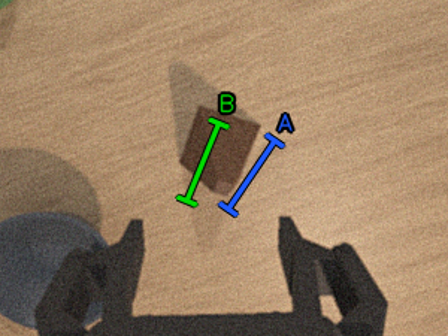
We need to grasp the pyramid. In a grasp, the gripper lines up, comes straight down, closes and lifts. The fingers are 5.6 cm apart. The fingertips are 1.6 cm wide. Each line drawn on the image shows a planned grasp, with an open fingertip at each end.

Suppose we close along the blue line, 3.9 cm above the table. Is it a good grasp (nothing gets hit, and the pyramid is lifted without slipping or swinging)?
No.
